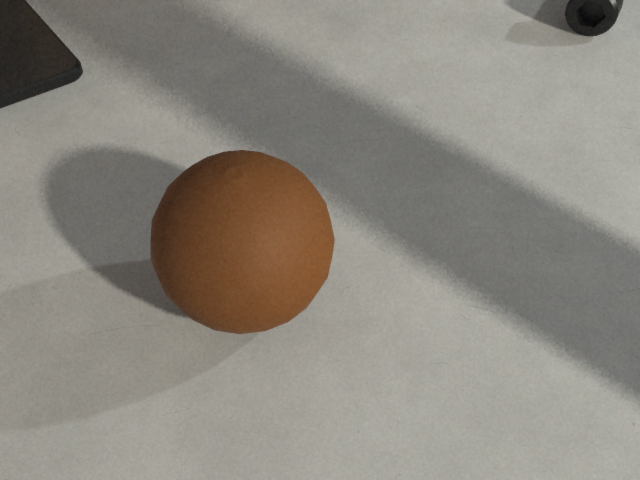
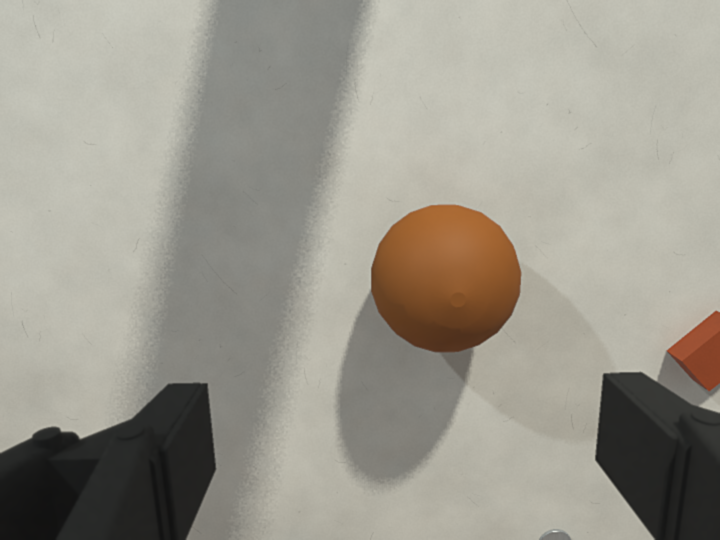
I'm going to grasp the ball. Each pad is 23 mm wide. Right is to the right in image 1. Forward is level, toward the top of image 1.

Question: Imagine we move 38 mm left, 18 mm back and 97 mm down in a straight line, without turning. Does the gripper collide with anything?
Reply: No
